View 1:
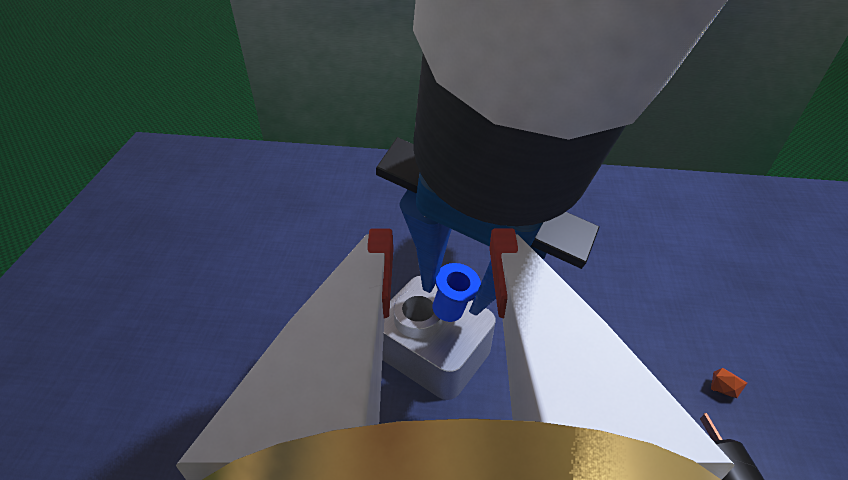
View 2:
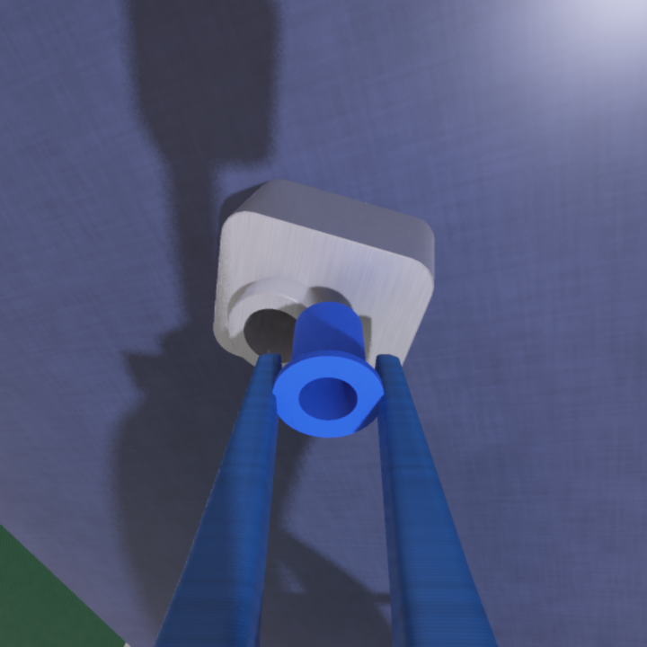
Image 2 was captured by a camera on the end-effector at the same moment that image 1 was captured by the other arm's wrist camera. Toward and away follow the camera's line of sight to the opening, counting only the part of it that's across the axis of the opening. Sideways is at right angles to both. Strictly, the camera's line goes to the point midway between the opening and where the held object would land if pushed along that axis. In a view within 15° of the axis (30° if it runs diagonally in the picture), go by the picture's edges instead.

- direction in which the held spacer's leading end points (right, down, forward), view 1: [-0.18, 0.64, 0.74]
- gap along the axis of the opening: 2 mm
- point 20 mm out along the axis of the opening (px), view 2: [251, 381]
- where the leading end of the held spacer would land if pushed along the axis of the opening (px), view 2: [330, 326]
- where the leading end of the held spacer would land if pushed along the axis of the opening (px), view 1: [447, 310]
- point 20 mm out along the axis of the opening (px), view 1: [418, 285]
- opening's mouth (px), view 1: [418, 308]
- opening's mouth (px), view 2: [275, 336]
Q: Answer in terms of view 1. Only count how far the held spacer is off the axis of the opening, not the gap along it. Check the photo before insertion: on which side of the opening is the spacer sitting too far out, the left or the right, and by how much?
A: The right, 17 mm
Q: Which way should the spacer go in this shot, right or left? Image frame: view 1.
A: It should go left.
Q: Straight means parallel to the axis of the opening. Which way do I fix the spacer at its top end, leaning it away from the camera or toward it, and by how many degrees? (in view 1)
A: Away from the camera, 5°
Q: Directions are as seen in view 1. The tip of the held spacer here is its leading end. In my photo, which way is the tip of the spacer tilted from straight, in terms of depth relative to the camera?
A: Away from the camera
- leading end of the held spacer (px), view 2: [328, 330]
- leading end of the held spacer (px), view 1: [448, 308]
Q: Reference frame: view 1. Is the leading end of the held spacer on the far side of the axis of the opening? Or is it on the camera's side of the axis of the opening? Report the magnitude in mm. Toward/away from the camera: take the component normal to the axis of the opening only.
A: camera's side, 1 mm
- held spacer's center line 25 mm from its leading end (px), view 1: [457, 283]
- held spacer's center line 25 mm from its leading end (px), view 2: [328, 394]
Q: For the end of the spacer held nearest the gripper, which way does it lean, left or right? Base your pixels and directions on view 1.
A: right
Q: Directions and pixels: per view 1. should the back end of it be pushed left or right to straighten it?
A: left
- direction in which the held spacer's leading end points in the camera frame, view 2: [0.01, -0.57, 0.82]
